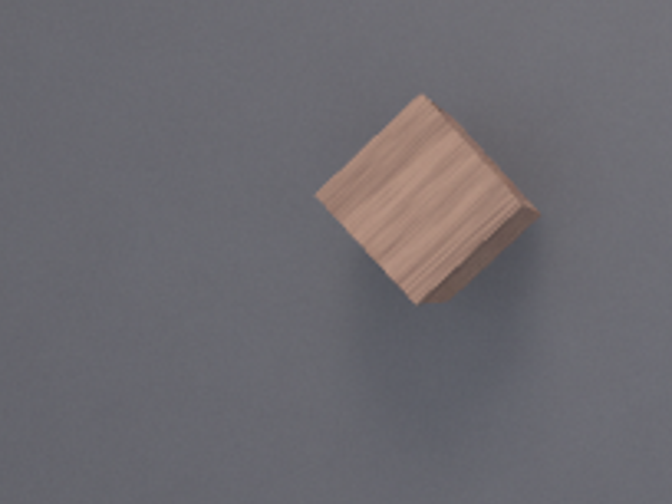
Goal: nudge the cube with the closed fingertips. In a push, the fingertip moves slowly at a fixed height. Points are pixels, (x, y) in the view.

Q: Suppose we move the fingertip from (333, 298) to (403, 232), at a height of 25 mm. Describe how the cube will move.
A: It slides along with almost no turn.
